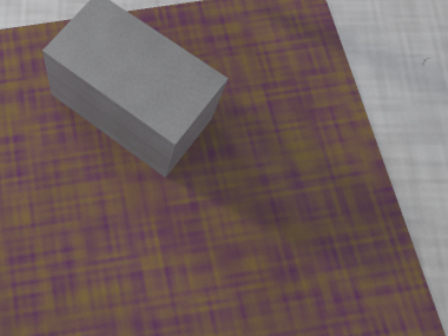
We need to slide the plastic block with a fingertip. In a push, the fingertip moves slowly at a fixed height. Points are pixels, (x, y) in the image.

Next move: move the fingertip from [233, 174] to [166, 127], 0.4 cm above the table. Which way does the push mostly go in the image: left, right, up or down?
left

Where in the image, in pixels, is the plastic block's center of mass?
[132, 87]

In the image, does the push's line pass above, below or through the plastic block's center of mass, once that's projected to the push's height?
Through it

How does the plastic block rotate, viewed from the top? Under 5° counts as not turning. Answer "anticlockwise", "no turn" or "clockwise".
no turn
